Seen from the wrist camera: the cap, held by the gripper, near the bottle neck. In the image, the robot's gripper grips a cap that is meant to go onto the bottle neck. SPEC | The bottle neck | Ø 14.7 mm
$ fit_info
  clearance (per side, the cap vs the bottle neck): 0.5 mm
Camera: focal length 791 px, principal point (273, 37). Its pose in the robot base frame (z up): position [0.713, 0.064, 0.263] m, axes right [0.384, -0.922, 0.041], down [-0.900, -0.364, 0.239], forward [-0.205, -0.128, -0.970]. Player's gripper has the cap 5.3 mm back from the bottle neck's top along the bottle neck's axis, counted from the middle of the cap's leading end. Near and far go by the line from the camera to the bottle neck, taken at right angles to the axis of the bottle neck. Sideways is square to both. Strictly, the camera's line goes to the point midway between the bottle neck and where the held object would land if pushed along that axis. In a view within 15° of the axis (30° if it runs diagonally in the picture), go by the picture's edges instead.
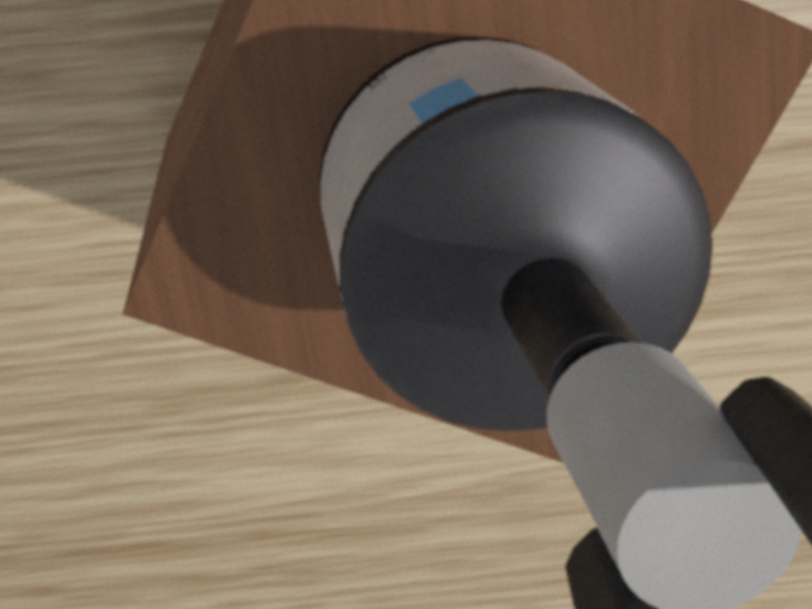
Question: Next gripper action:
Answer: It's lined up and straight, so slide it straight on.
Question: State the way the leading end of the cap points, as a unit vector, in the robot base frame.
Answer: [0.00, 0.00, -1.00]
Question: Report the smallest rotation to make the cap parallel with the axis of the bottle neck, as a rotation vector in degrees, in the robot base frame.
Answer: [0, 0, 0]
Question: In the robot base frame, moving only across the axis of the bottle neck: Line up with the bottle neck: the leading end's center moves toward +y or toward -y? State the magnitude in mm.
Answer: -y, 0.1 mm
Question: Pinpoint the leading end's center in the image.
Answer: (620, 407)
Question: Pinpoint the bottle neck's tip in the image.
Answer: (602, 381)
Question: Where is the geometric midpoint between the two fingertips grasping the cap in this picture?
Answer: (670, 476)
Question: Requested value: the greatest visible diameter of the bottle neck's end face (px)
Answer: 110 px
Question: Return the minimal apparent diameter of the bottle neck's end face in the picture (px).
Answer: 91 px
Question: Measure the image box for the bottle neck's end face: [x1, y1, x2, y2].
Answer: [548, 334, 655, 428]
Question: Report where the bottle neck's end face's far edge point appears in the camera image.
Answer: (627, 419)
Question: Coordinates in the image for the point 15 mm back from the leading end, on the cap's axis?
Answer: (684, 502)
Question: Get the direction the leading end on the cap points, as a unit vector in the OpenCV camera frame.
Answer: [-0.04, -0.24, 0.97]
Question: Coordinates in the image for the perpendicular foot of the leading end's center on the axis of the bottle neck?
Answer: (620, 409)
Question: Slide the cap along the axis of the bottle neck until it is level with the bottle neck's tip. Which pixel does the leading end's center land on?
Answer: (602, 380)
